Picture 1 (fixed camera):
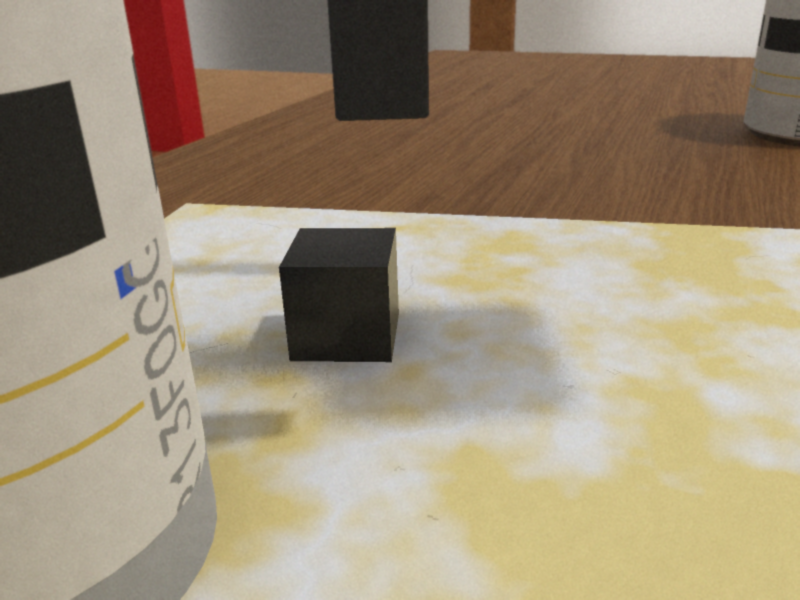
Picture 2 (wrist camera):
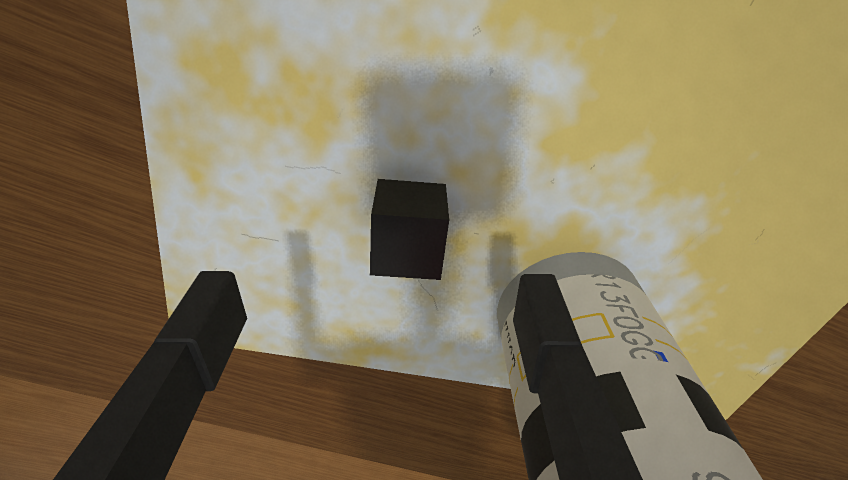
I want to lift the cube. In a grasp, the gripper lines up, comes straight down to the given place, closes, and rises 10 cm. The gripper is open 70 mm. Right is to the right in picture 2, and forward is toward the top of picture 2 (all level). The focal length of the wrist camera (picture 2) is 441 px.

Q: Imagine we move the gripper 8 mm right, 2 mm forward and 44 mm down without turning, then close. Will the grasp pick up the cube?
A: Yes.
